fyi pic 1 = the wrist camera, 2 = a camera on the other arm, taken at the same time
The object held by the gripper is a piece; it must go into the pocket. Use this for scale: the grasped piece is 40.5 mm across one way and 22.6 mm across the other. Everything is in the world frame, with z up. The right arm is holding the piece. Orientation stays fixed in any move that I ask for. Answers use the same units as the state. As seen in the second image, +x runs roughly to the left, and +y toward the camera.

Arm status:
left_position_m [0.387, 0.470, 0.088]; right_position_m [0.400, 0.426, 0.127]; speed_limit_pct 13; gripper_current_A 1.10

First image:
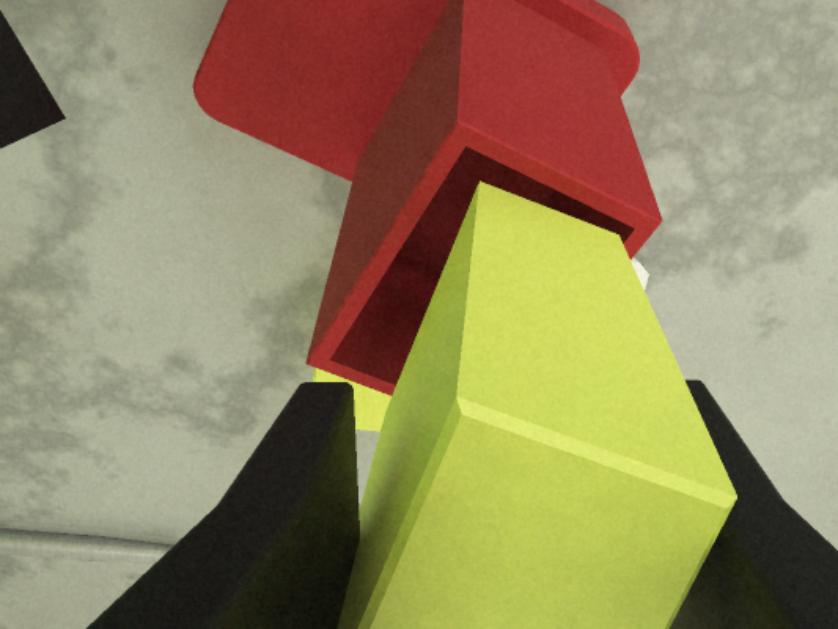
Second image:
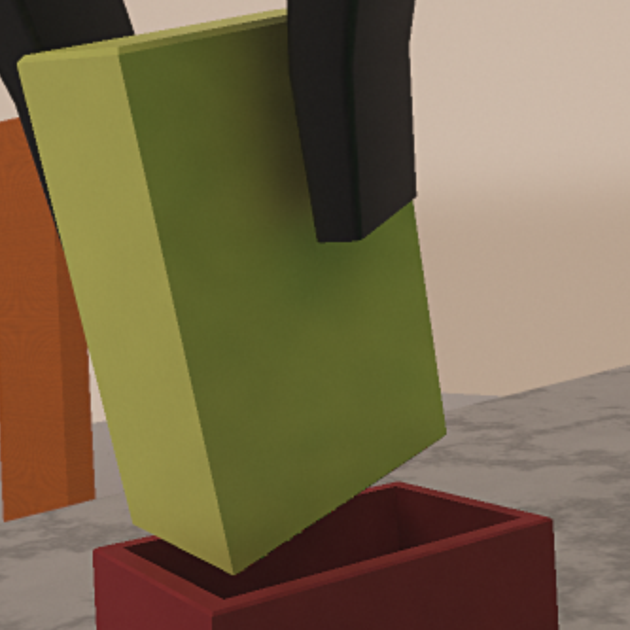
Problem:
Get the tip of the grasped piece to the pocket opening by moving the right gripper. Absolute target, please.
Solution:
[0.396, 0.427, 0.120]
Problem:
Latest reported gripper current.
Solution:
1.10 A
